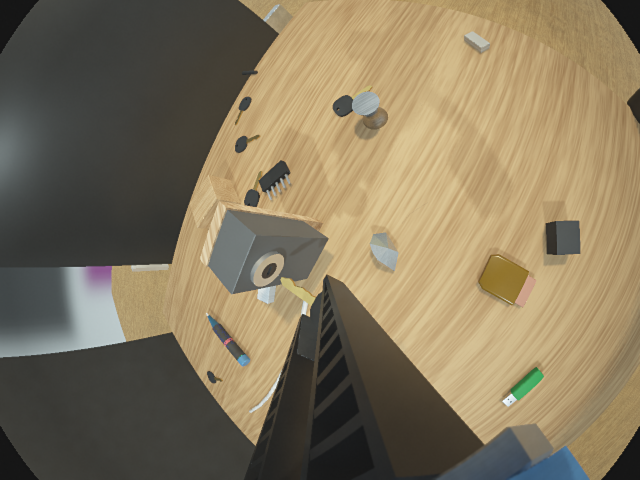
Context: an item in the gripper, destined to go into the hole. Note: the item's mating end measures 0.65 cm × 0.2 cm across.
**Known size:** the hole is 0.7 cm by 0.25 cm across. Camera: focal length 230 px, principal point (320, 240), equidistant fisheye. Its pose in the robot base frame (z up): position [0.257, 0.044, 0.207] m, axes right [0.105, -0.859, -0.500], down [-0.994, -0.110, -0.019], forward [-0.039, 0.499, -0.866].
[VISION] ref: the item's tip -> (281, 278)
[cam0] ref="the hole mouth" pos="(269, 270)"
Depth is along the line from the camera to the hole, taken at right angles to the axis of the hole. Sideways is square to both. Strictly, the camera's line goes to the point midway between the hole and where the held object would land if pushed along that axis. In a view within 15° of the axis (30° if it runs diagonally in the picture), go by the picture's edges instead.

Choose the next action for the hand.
Swing the item's rear end 5.2° toward the bottom of the picture, pivoting on its leading end. Turn it 3.3° anticlockwise, as seen from its rear end. Move the item 0.002 m toward the bottom of the picture and 0.003 m toward the viewer. Then guide it straight in.
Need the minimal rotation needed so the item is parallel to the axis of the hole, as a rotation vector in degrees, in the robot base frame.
[-3, 2, -4]
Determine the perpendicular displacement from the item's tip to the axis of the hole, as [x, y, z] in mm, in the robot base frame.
[0.1, -0.1, 3.9]
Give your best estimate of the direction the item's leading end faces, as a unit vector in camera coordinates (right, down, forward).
[-0.80, -0.46, 0.40]
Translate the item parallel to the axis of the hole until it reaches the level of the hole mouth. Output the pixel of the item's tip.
(273, 270)
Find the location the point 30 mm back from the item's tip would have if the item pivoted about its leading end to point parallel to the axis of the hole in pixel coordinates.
(316, 308)
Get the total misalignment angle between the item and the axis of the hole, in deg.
5.3°
